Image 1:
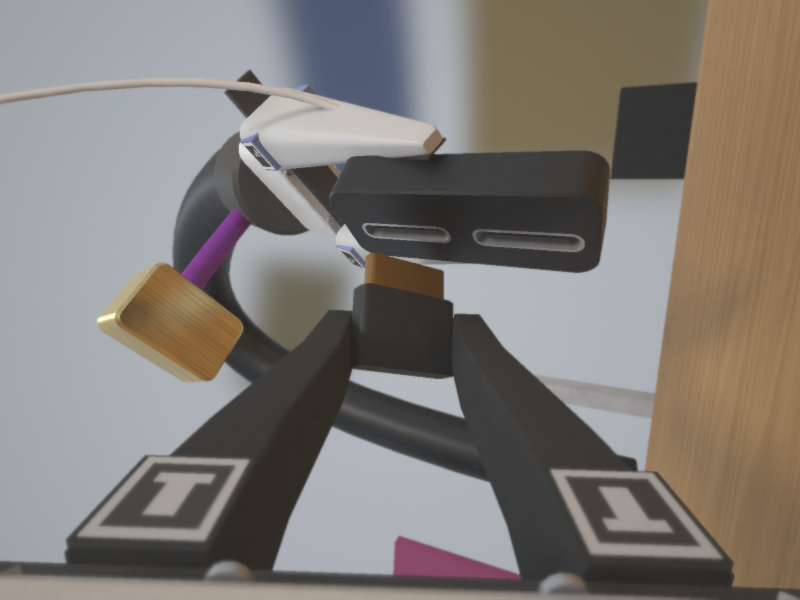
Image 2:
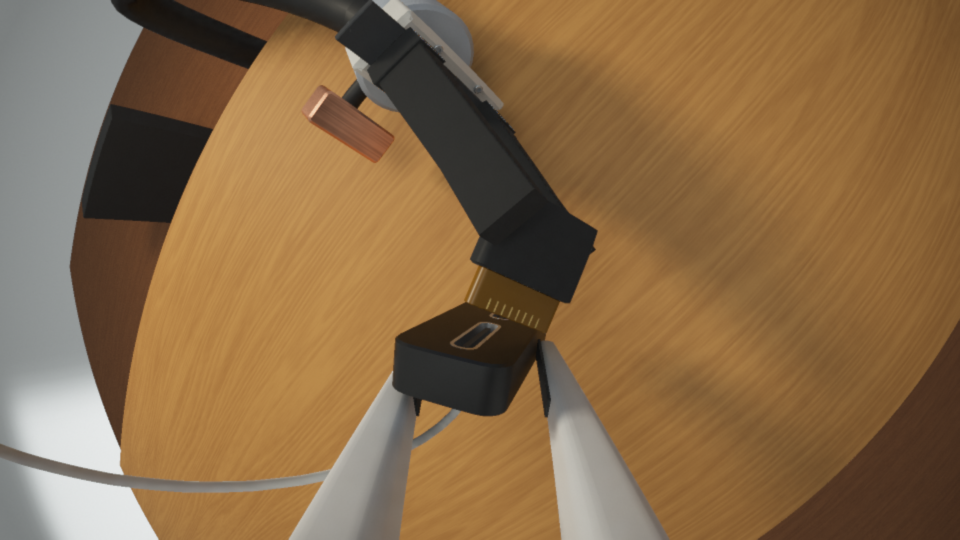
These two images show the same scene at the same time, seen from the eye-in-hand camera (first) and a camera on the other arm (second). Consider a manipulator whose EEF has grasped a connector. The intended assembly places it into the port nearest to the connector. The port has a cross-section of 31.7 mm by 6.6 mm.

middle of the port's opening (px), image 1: (404, 232)
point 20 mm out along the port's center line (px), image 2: (485, 275)
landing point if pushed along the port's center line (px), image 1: (412, 247)

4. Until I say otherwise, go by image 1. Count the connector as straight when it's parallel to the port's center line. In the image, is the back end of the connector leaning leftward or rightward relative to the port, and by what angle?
Rightward, 18°

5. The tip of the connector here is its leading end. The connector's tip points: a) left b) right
a
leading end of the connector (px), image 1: (406, 264)

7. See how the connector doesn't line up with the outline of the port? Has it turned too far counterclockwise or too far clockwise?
clockwise

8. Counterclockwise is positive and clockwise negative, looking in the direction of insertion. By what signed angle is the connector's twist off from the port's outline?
-52°
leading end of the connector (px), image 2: (506, 318)

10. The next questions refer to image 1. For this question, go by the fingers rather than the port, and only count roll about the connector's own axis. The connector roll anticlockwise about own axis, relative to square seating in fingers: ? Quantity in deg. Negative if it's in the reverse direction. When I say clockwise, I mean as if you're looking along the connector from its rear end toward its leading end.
-30
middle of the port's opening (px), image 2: (478, 334)
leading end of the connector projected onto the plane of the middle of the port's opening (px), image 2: (503, 339)

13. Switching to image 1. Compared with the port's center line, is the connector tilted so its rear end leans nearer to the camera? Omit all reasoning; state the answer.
no

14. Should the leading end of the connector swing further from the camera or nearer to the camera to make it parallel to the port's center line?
further
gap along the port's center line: 7.4 mm

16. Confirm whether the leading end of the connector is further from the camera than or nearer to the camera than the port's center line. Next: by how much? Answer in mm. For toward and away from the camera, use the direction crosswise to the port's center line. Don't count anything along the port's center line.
further, 7.6 mm

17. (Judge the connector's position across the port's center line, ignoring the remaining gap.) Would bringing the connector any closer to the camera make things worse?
No
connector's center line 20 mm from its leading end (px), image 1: (404, 317)
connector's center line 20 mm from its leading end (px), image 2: (531, 261)
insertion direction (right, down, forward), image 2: [-0.13, 0.98, 0.14]
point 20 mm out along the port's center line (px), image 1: (385, 280)

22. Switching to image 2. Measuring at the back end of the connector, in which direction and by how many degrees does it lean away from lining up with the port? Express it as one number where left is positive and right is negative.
-15°

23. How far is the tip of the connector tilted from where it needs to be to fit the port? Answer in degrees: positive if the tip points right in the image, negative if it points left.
-15°

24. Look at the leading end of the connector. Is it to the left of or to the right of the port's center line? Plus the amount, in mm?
right, 8.6 mm

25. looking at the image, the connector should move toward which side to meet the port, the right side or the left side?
the left side

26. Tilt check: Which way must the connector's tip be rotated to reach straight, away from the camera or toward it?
The tip must be rotated 10° away from the camera.

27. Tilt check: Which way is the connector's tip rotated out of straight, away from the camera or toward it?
The tip is rotated 10° toward the camera.
